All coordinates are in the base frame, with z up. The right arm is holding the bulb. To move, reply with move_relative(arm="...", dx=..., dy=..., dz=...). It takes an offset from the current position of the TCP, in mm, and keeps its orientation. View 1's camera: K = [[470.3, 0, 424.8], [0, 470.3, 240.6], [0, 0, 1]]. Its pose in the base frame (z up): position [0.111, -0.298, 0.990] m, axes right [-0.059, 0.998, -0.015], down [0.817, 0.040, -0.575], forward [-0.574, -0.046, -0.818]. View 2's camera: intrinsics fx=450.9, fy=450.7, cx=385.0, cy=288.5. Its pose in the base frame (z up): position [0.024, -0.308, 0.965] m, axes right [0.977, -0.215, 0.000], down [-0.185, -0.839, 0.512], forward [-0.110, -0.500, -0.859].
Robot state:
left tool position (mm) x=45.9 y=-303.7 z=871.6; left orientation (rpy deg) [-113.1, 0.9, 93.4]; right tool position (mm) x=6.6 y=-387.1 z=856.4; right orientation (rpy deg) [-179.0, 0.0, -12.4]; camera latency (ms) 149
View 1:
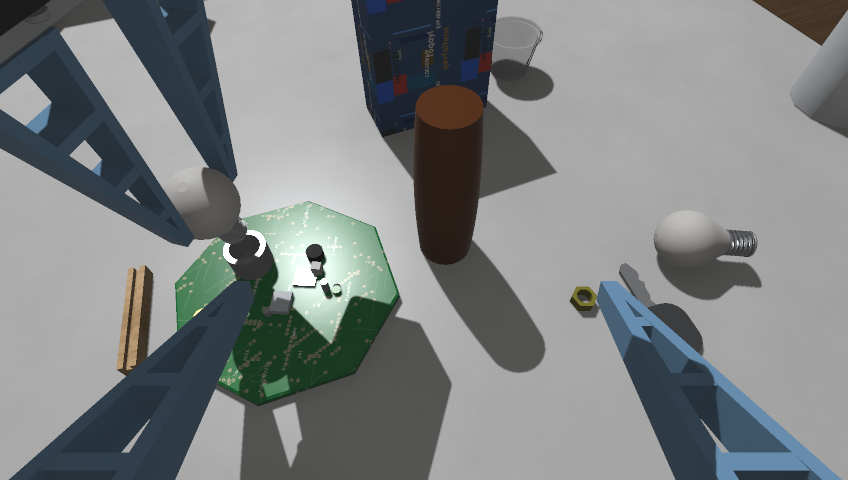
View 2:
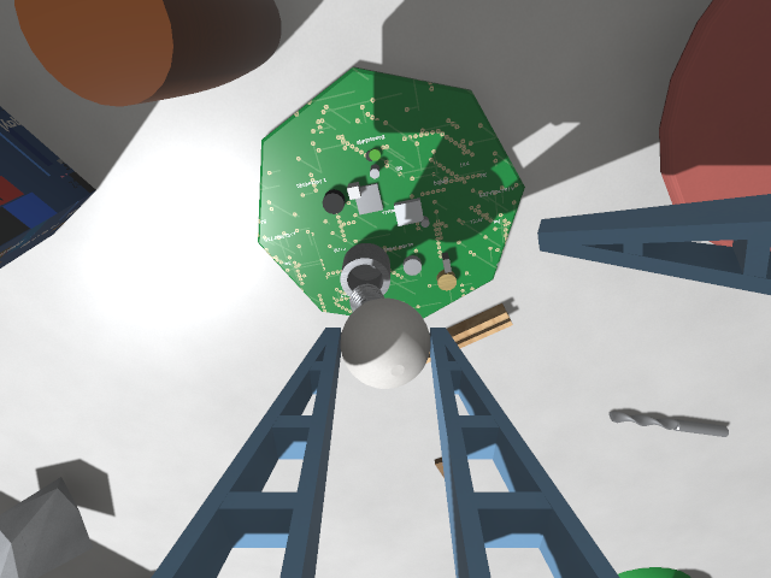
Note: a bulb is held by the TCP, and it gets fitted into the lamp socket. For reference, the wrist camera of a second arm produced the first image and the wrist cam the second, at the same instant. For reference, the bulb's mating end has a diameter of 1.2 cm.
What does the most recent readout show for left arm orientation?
[-113.1, 0.9, 93.4]
